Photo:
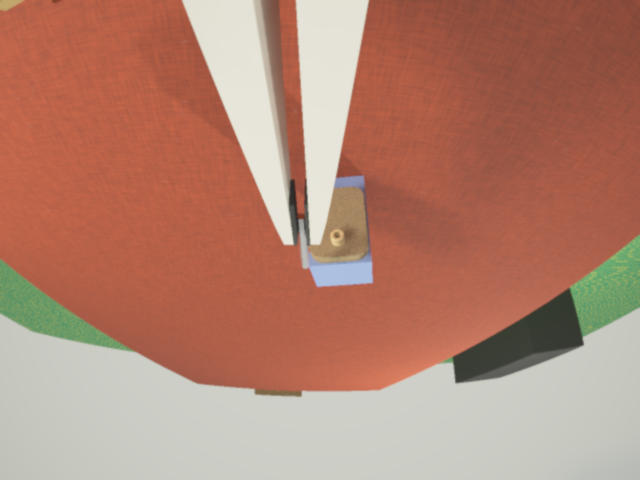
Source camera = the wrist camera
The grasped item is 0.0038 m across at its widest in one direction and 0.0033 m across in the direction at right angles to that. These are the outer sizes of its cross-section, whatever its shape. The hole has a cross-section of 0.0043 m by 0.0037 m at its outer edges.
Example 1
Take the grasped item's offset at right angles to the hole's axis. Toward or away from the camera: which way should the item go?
Away from the camera
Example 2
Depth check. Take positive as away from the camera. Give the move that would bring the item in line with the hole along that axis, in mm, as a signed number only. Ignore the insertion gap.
+13.8
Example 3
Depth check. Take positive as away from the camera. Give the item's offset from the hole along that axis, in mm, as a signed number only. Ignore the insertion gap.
-13.8
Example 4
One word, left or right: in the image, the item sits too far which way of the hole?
left
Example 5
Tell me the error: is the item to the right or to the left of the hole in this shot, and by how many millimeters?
To the left, 20.0 millimeters
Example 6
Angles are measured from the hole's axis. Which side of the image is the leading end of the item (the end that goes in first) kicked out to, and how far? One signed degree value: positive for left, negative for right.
8°
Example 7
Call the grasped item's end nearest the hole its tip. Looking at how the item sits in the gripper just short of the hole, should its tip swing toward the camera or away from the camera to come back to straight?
Its tip should swing 2° toward the camera.
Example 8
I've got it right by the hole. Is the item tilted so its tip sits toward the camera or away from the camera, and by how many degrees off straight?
Tip away from the camera, 2°
